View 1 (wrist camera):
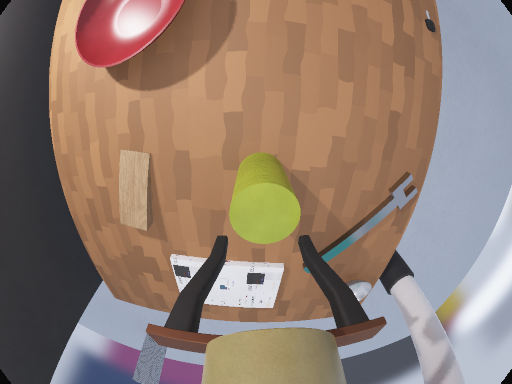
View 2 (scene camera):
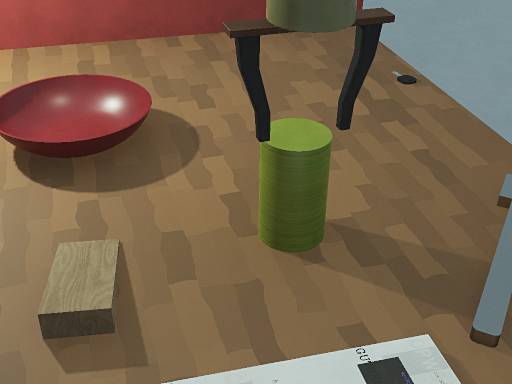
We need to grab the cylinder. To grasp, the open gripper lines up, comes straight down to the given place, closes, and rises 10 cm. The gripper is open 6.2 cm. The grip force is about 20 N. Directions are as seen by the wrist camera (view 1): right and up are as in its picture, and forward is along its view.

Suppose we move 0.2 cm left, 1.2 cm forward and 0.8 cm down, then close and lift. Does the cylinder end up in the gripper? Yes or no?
No

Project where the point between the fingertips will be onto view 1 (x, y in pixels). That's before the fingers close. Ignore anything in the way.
(261, 245)

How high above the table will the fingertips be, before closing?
10.8 cm
